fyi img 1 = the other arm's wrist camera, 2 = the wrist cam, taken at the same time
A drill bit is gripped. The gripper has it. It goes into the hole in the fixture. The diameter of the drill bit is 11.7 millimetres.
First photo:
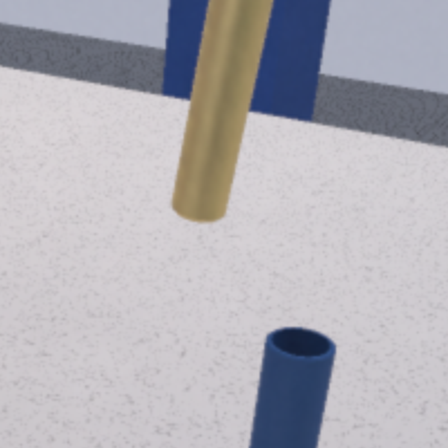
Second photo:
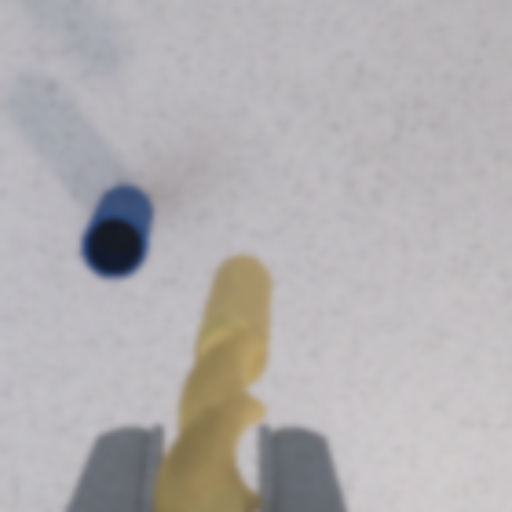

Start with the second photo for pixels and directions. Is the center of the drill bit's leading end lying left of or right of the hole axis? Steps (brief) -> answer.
Leading end at (242,282), hole at (114,246)
Gap along the axis ≈ 22.7 mm
Pushed straight in, it lands at (236,261)
Its miss has a component of 121.9 px right
Scale that way ≈ 4.62 px/mm
Offset = 121.9 / 4.62 = 26.4 mm
=> Right
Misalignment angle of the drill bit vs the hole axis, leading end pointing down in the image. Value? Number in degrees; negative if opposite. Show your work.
Leading end at (242,282)
50 mm back along its center line: (231,353)
If it were straight, that would be at (261,348)
The difference has a component of 4.8 px down in the image
At about 6.4 px/mm, that's 4.8 / 6.4 = 0.7 mm
Its tail end leans asin(0.7 / 50) = 1° that way, so its leading end points up in the image
=> -1
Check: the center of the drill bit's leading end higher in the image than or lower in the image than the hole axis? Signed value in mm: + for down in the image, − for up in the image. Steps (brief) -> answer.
Leading end at (242,282), hole at (114,246)
Gap along the axis ≈ 22.7 mm
Pushed straight in, it lands at (236,261)
Its miss has a component of 16.6 px down in the image
Scale that way ≈ 4.57 px/mm
Offset = 16.6 / 4.57 = 3.6 mm
=> 3.6
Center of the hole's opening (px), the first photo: (300,342)
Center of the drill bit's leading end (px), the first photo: (197,214)
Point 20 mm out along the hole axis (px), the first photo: (316,255)
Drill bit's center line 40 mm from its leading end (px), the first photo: (237,17)
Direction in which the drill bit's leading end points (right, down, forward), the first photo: [-0.14, 0.84, 0.53]
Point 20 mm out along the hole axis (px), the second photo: (109,263)
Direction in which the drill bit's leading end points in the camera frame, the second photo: [0.02, -0.07, 1.00]
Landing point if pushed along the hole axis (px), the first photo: (187,310)
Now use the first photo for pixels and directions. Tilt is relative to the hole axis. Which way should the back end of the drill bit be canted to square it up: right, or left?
It should be canted left.
